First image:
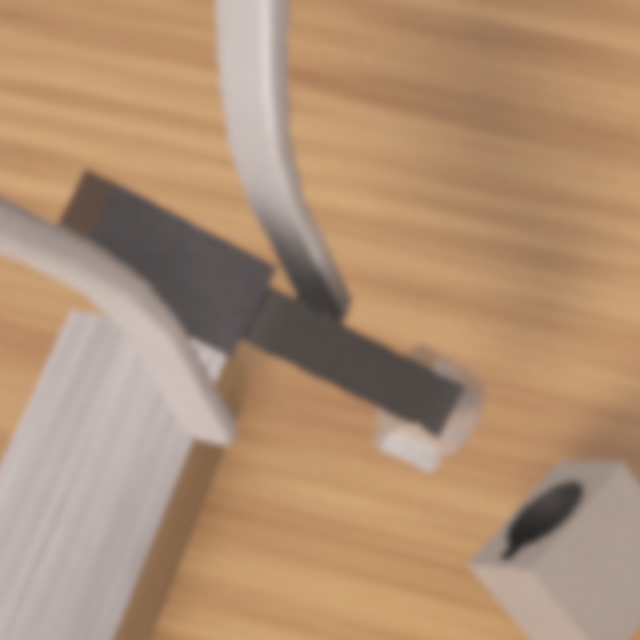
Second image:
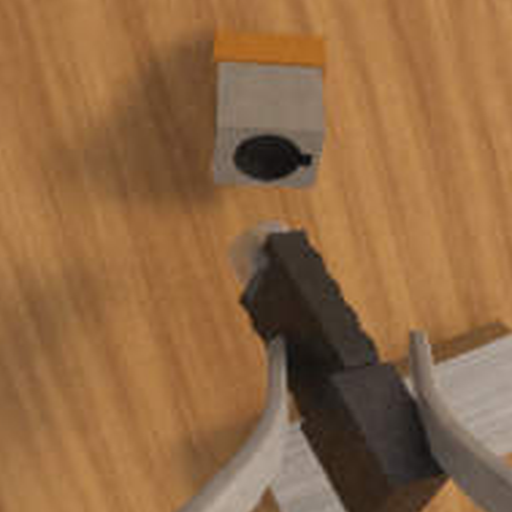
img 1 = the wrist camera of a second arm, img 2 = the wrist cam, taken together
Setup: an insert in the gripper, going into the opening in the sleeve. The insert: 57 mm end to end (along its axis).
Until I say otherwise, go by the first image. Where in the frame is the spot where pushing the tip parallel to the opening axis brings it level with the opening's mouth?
(530, 505)

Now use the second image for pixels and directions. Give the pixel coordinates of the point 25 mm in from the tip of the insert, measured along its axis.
(318, 348)

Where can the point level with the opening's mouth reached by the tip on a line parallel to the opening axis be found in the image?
(257, 176)

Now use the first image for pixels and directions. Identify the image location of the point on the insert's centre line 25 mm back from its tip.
(301, 335)

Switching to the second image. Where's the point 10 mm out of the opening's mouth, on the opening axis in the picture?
(268, 197)

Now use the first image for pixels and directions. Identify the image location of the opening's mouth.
(544, 514)

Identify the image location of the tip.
(457, 414)

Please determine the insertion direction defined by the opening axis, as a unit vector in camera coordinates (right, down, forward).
[0.57, 0.73, 0.38]

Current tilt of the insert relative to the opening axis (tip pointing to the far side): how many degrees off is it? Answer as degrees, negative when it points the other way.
12

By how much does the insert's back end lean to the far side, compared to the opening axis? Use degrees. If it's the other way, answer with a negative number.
-12

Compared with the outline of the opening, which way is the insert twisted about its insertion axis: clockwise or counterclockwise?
It's twisted clockwise.

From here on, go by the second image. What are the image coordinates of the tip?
(257, 244)

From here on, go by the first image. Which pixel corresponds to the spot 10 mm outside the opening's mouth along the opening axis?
(500, 460)

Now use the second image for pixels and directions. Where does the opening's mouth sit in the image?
(267, 158)

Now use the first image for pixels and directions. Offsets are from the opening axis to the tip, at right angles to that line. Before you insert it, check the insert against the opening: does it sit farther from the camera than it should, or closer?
Farther

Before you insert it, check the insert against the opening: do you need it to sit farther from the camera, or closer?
Closer
